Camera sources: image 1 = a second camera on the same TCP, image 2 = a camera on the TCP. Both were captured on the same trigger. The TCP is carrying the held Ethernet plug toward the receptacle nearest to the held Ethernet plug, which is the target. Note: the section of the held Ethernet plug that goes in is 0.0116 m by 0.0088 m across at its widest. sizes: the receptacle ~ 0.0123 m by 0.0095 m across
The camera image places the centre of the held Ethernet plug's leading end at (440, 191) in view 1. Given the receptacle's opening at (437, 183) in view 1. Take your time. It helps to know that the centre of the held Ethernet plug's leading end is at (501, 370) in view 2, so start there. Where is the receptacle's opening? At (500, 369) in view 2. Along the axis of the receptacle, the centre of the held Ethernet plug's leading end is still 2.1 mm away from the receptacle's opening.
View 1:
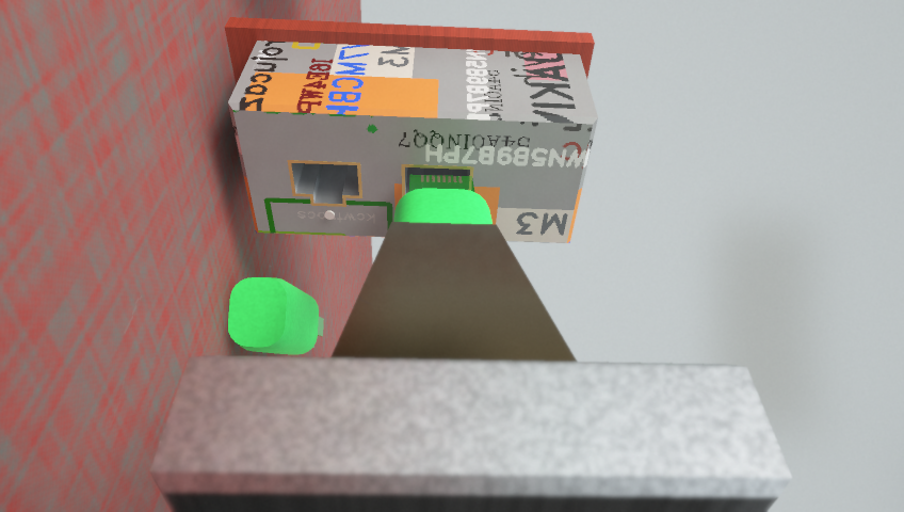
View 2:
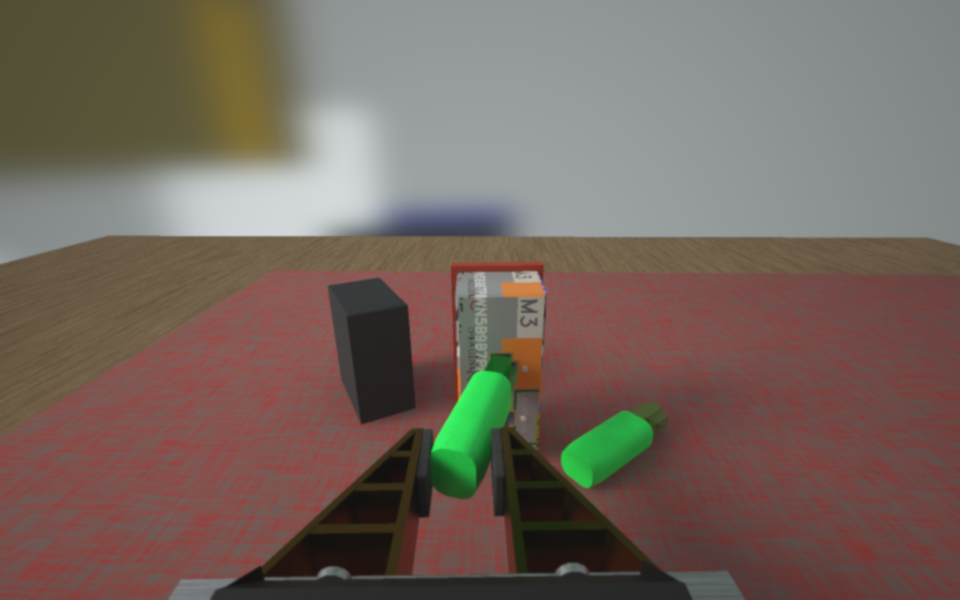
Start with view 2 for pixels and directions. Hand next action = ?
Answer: Swing the held Ethernet plug's rear end 17° right and 3° away from the camera, pivoting on its tip. Shift the held Ethernet plug 1 mm away from the camera. Then push it straight in.
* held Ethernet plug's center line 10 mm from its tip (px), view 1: (441, 212)
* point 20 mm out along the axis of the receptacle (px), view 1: (434, 255)
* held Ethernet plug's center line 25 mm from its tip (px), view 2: (482, 410)
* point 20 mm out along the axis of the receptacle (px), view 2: (504, 402)
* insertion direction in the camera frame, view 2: [-0.01, -0.38, 0.93]
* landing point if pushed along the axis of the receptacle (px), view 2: (501, 367)
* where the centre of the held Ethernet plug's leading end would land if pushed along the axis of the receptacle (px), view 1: (440, 184)
